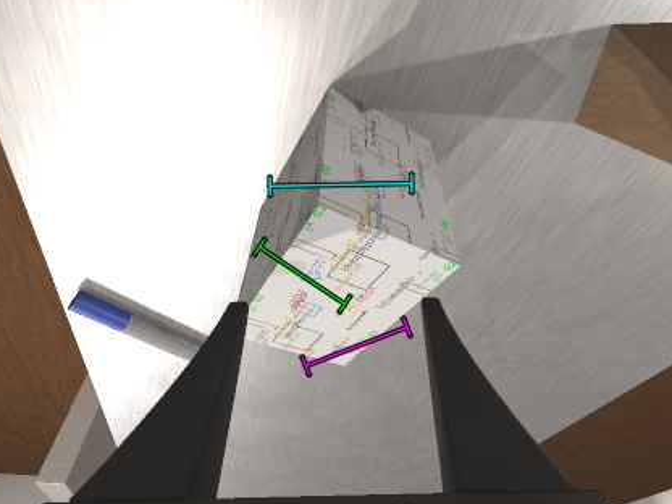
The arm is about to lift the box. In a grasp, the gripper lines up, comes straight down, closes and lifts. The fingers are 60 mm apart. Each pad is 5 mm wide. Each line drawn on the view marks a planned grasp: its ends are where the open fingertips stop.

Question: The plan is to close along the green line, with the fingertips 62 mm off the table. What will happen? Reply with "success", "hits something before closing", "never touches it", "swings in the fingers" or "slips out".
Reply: hits something before closing
